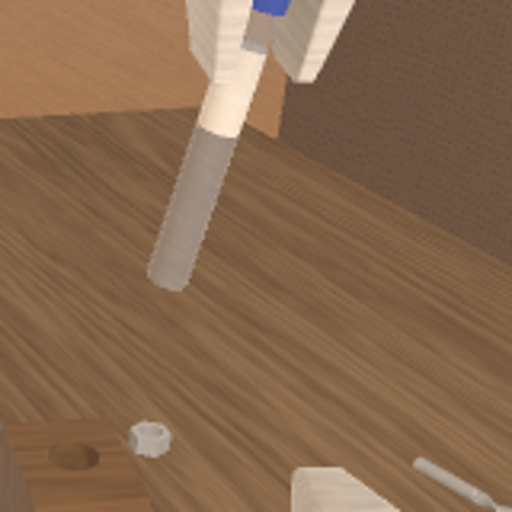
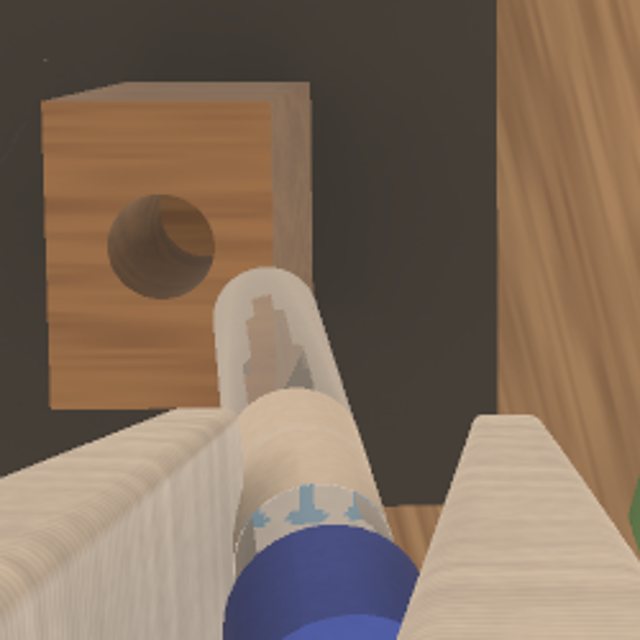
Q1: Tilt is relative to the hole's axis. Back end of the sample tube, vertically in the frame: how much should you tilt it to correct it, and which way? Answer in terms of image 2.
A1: 5°, up

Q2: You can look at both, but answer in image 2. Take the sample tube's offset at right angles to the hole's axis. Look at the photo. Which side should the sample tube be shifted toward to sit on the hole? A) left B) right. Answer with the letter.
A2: A

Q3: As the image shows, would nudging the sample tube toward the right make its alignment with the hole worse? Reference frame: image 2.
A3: Yes

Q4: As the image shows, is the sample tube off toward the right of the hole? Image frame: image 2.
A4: Yes

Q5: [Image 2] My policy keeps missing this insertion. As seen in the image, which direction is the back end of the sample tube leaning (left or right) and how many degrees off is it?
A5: Right, 10 degrees

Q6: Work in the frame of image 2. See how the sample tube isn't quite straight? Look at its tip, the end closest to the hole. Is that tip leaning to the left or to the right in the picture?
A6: Left

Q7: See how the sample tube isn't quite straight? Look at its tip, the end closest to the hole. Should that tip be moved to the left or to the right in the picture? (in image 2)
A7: Right
